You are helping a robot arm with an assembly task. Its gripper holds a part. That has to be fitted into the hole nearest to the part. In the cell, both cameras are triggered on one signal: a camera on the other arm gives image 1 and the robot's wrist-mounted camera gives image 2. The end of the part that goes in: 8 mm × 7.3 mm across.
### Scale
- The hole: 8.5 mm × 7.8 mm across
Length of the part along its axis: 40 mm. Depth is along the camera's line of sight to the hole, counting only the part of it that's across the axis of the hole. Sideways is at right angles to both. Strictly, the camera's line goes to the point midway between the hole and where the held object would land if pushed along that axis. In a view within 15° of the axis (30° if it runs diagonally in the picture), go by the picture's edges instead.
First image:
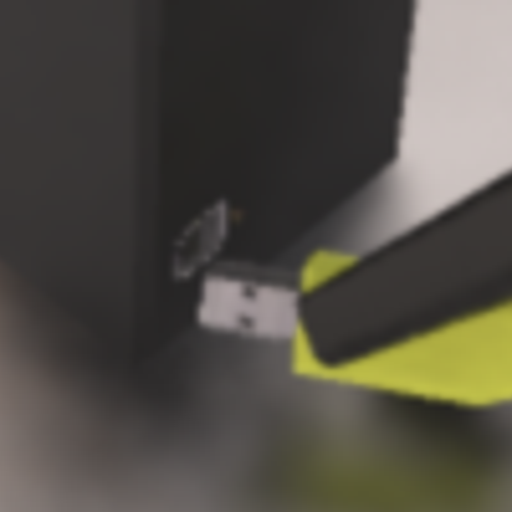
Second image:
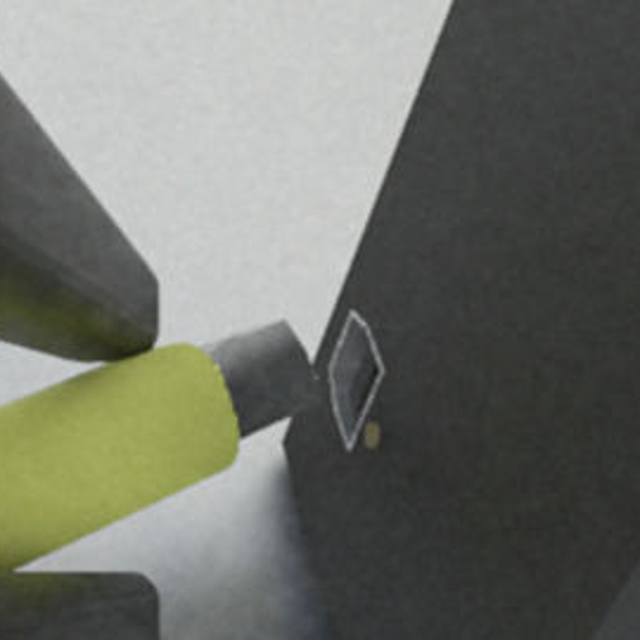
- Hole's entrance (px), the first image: [198, 243]
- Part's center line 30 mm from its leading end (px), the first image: [453, 336]
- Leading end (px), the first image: [206, 294]
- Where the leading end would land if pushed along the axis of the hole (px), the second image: [333, 368]
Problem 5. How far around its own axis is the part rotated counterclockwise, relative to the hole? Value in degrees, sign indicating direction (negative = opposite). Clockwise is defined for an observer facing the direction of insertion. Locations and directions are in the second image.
-40
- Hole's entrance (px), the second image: [353, 375]
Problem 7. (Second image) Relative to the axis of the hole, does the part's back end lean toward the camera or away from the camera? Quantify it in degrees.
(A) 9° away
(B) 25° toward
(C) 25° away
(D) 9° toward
B
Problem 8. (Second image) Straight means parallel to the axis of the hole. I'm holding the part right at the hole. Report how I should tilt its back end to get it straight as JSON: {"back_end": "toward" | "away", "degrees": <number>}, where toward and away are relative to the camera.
{"back_end": "away", "degrees": 25}
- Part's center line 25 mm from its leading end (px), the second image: [50, 466]
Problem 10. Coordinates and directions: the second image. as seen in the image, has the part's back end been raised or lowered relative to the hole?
it's been lowered.
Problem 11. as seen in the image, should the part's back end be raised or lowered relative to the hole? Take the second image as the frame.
it should be raised.
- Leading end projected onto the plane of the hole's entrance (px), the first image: [178, 273]
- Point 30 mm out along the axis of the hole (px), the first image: [386, 381]
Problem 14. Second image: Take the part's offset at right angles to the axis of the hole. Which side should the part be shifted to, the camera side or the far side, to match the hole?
The camera side, 4.5 mm.
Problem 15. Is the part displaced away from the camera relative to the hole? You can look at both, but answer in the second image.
Yes
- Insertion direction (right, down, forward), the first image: [-0.66, -0.49, 0.57]
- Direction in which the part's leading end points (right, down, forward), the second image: [0.72, -0.37, 0.59]
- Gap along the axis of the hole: 4.8 mm
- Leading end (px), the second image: [279, 365]
